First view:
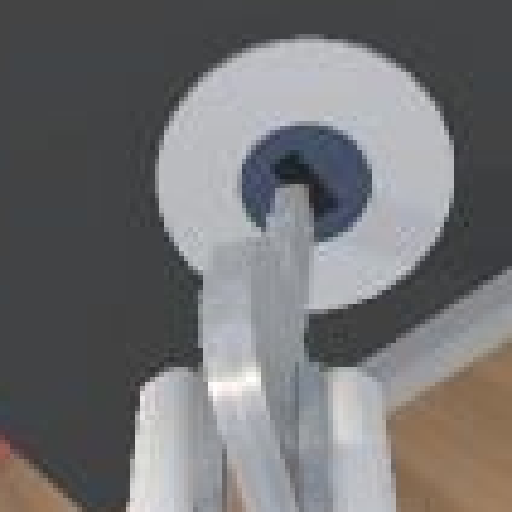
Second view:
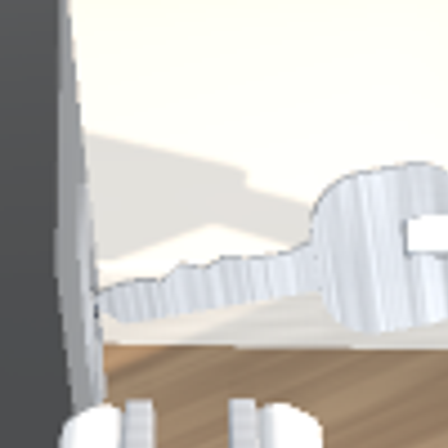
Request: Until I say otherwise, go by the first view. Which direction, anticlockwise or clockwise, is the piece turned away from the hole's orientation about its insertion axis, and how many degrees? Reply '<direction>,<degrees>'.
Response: clockwise,23
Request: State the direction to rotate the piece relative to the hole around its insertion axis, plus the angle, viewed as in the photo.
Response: counterclockwise, 23°
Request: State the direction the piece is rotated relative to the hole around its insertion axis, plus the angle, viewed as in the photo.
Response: clockwise, 23°
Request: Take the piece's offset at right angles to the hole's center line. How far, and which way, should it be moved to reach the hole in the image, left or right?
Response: 1 mm right
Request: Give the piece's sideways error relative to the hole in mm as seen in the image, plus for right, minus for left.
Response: -1 mm
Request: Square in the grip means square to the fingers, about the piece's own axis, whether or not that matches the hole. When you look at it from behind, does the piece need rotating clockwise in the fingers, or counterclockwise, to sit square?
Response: clockwise
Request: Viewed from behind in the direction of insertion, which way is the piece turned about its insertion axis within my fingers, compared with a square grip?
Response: Anticlockwise
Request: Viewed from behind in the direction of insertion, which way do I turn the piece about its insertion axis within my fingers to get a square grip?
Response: Clockwise
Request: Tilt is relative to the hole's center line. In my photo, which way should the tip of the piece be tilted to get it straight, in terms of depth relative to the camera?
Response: Toward the camera
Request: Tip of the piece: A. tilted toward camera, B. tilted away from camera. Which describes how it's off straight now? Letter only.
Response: B
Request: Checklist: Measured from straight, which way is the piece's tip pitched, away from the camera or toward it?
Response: The tip is pitched 6° away from the camera.
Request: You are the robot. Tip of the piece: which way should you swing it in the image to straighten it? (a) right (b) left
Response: b
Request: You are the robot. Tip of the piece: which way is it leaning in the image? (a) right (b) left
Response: a
